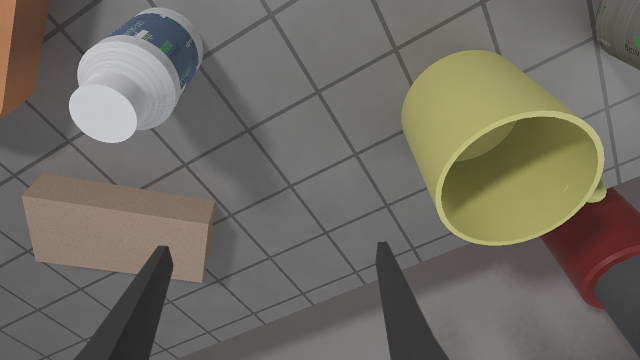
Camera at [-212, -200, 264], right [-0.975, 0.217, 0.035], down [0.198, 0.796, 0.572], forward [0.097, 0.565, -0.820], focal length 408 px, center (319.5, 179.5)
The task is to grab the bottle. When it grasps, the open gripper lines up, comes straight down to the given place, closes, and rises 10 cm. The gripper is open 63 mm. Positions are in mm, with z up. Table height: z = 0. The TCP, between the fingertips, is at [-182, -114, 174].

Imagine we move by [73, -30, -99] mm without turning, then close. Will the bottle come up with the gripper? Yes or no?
Yes

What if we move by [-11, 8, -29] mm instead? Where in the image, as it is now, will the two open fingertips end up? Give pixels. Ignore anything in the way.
[228, 208] and [396, 206]

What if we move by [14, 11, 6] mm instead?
[137, 301] and [339, 297]

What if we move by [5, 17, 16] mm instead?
[163, 336] and [375, 331]

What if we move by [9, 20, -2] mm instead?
[173, 295] and [358, 291]

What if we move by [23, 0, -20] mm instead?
[124, 225] and [304, 222]

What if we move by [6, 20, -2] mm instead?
[182, 295] and [367, 291]

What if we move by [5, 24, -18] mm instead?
[199, 267] and [366, 264]

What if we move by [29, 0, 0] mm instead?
[84, 271] and [287, 267]
